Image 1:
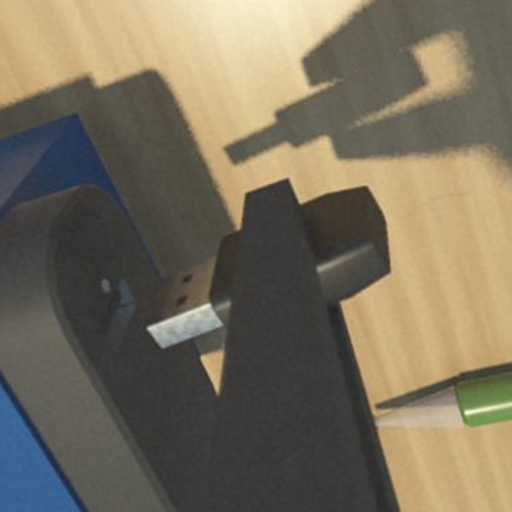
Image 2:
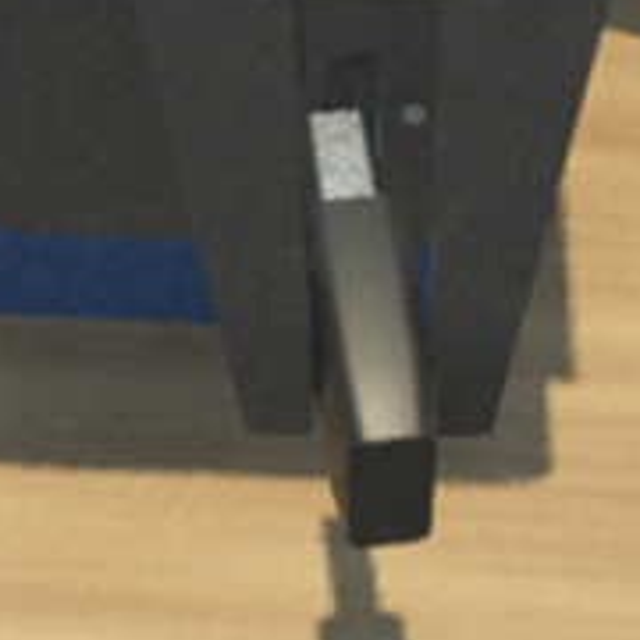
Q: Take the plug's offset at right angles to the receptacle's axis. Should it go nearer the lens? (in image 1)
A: Yes
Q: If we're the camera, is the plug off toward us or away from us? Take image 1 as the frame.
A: away from us
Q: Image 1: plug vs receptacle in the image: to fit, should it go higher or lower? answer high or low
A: high
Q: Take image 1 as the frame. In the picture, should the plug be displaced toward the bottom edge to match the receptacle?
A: No
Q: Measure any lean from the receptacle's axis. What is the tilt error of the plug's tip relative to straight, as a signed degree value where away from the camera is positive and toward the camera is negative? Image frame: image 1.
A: +4°
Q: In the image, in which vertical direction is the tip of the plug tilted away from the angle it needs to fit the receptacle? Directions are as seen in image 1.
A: Down
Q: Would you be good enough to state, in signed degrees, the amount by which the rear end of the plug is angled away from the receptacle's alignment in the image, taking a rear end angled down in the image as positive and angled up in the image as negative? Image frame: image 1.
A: -6°
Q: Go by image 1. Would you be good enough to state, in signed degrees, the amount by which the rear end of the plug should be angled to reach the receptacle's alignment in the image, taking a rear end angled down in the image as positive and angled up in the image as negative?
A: +6°
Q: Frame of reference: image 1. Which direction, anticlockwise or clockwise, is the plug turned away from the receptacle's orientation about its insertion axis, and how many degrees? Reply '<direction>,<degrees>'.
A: anticlockwise,3
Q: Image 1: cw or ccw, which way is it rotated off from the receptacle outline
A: ccw
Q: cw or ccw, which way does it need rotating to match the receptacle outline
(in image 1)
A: cw
